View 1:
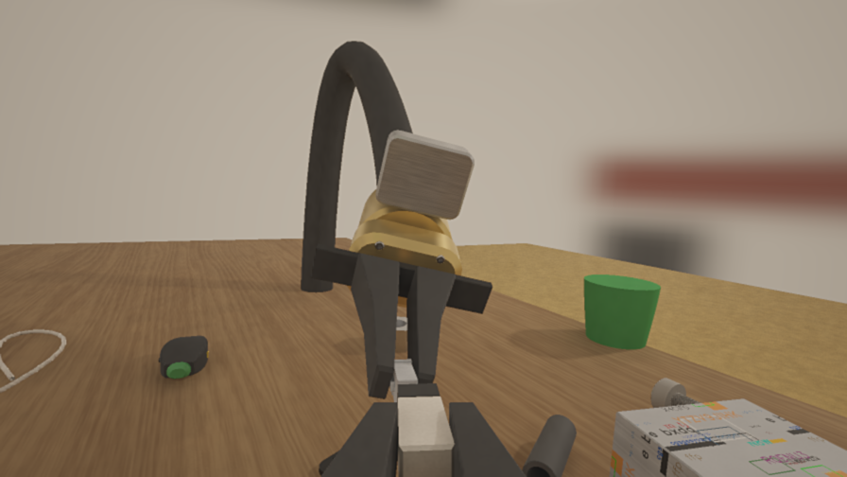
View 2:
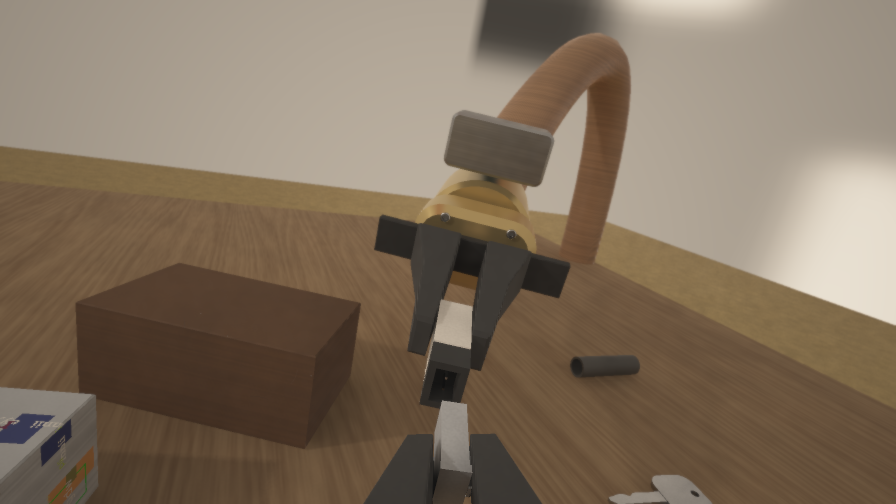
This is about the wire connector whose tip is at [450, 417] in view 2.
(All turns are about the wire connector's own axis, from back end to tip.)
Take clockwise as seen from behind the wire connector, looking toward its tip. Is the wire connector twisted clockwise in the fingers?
Yes

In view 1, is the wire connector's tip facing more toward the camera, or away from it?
Toward

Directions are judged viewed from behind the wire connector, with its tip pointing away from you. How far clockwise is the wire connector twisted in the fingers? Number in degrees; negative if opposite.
11.3

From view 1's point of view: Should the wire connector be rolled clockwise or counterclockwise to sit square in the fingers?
Clockwise

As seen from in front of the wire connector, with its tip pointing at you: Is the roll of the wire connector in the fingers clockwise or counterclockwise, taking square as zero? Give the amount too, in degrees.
Counterclockwise, 11.3 degrees
